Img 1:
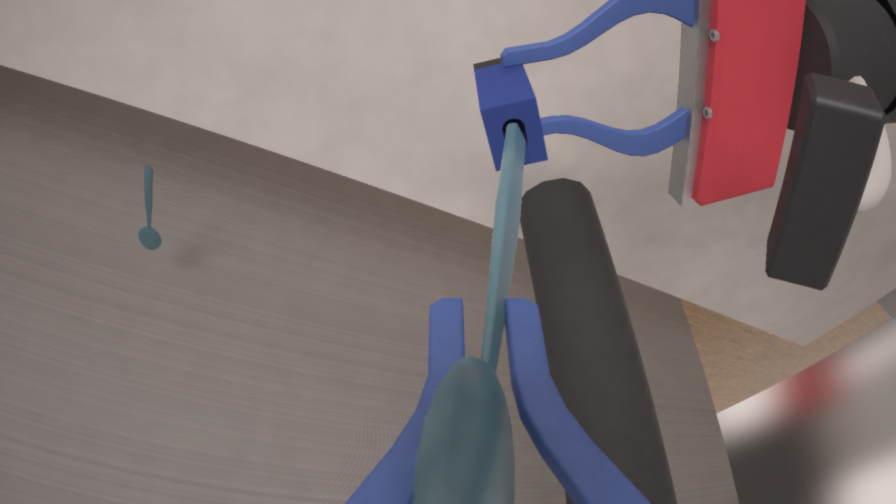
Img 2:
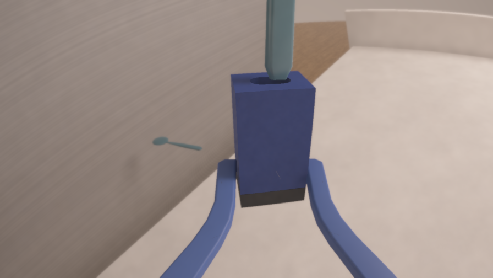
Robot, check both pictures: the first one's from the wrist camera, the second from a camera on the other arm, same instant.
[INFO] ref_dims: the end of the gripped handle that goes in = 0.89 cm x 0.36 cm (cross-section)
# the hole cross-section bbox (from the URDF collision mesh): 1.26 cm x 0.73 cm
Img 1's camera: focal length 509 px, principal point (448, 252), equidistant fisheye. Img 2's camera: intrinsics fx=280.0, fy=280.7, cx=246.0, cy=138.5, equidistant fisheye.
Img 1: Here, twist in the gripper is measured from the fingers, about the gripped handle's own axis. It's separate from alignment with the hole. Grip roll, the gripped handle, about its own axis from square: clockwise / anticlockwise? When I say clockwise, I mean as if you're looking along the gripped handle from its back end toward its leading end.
Anticlockwise
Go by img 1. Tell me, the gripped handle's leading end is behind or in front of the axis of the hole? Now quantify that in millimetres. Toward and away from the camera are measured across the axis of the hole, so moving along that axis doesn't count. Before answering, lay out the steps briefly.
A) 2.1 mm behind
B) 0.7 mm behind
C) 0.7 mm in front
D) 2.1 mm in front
Img 1: leading end at (516, 130), hole at (515, 135)
Img 2: leading end at (277, 79), hole at (270, 80)
Let g be the gap along the axis, d the offset away from img 1's camera, and s the offset to the right in img 1
s ≈ 0.9 mm
In img 1 it looks -1.6 mm out along the axis: 0.48 g + 0.88 d = -1.6
In img 2 it looks 0.4 mm out along the axis: 0.95 g - 0.07 d - 0.3 s = 0.4
Solving: g = 0.5 mm, d = -2.1 mm
Answer: D
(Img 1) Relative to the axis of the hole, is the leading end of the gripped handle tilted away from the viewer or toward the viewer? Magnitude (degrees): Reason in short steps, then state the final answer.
Leading end at (516, 130)
50 mm back along its center line: (506, 223)
If it were straight, that would be at (541, 229)
The difference has a component of 12.2 px toward the viewer
At about 3.36 px/mm, that's 12.2 / 3.36 = 3.6 mm
Its back end leans asin(3.6 / 50) = 4° that way, so its leading end points away from the viewer
Answer: Away, 4°
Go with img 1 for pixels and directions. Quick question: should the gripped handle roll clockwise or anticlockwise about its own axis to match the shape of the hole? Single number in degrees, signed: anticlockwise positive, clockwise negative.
-13
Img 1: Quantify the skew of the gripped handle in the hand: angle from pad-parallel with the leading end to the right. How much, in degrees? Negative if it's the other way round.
+10
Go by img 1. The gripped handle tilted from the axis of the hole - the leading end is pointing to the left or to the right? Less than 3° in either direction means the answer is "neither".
Right
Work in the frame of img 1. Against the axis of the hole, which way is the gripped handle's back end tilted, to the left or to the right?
Left
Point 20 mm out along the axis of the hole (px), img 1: (523, 168)
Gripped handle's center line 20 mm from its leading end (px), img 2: (280, 12)
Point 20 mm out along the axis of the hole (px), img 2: (270, 14)
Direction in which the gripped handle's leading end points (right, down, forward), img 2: [-0.02, 0.93, 0.36]
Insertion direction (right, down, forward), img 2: [0.03, 0.86, 0.50]
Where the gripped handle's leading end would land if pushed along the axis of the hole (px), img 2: (277, 80)
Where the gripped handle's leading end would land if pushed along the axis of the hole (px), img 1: (516, 129)
